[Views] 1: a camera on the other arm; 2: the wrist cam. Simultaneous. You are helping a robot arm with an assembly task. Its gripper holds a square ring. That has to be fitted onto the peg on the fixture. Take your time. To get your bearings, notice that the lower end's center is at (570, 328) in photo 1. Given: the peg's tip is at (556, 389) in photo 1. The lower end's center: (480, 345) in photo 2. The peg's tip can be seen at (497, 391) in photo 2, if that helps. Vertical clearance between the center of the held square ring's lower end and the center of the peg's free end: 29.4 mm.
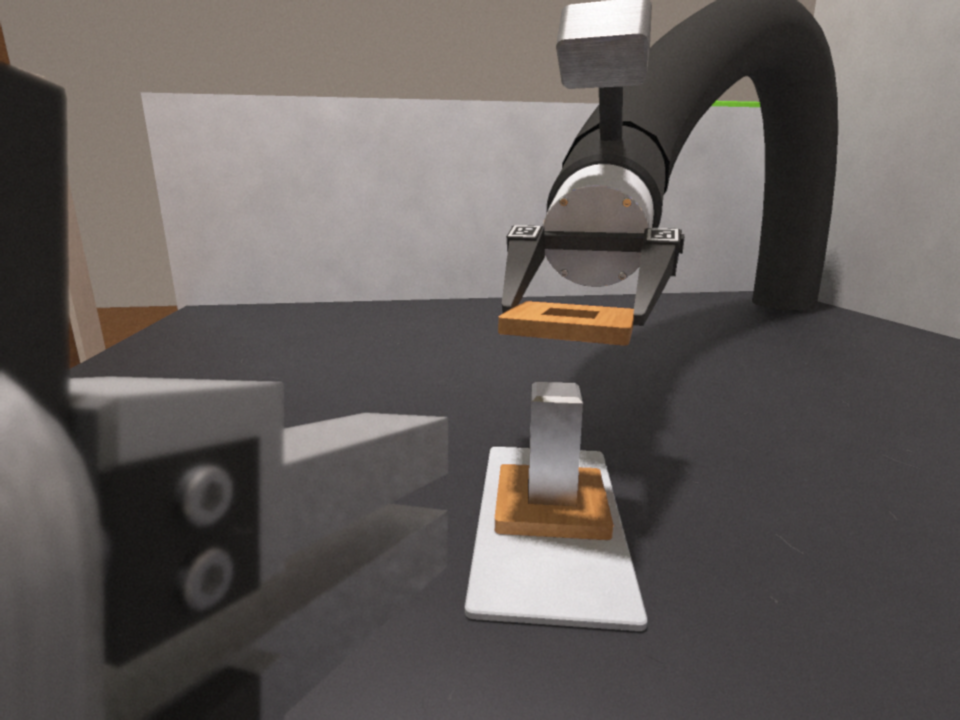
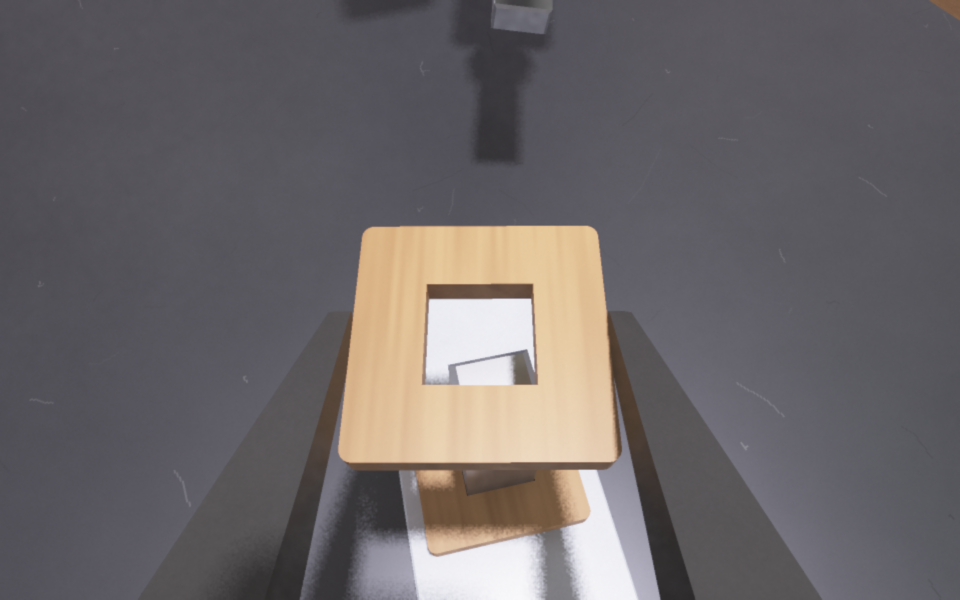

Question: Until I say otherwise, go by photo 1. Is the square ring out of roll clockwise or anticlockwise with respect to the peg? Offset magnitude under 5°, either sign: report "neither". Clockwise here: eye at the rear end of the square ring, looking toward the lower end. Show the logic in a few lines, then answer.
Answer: Across its lower end, its midline runs from (512, 323) to (631, 333)
Matched to the peg, that would run from (510, 325) to (630, 331)
So it's rolled about 12° clockwise
Final answer: Clockwise
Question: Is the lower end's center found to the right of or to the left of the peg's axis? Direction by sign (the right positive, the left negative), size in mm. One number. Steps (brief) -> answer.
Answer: Lower end at (570, 328), peg at (556, 389)
Gap along the axis ≈ 29.4 mm
Pushed straight on, it lands at (566, 389)
Its miss has a component of 10.3 px to the right
Scale that way ≈ 2.14 px/mm
Offset = 10.3 / 2.14 = 4.8 mm
Final answer: 4.8
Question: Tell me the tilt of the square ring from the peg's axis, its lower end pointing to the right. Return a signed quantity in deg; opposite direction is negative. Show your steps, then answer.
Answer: Lower end at (570, 328)
10 mm back along its center line: (571, 306)
If it were straight, that would be at (571, 307)
The difference has a component of 0.4 px to the right
At about 2.25 px/mm, that's 0.4 / 2.25 = 0.2 mm
Its rear end leans asin(0.2 / 10) = 1° that way, so its lower end points to the left
Final answer: -1
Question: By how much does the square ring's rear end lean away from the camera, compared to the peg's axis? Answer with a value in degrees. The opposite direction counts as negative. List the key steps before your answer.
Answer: Lower end at (570, 328)
10 mm back along its center line: (571, 306)
If it were straight, that would be at (571, 307)
The difference has a component of 0.3 px further from the camera
At about 0.46 px/mm, that's 0.3 / 0.46 = 0.7 mm
Its rear end leans asin(0.7 / 10) = 4° that way, so its lower end points nearer to the camera
Final answer: 4
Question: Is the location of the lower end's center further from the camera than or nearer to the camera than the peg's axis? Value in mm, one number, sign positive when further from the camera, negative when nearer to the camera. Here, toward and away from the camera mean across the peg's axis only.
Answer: 1.1
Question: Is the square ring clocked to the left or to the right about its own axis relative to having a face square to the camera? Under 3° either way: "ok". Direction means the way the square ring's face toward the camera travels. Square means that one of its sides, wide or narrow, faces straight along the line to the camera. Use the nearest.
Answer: Left
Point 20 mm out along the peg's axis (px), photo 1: (558, 348)
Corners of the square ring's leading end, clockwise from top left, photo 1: (496, 334), (525, 315), (633, 323), (628, 346)
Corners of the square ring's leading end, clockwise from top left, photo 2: (368, 244), (591, 243), (616, 470), (344, 470)
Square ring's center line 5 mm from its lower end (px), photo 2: (480, 336)
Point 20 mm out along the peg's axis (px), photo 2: (499, 357)
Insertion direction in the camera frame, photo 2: [0.00, 0.53, 0.85]
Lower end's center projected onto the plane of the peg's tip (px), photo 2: (480, 397)
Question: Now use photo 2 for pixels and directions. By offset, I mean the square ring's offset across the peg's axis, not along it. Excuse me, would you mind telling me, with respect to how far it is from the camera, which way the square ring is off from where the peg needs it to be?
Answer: Too near the camera
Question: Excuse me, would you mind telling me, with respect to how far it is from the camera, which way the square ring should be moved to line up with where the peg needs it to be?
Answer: Farther from the camera
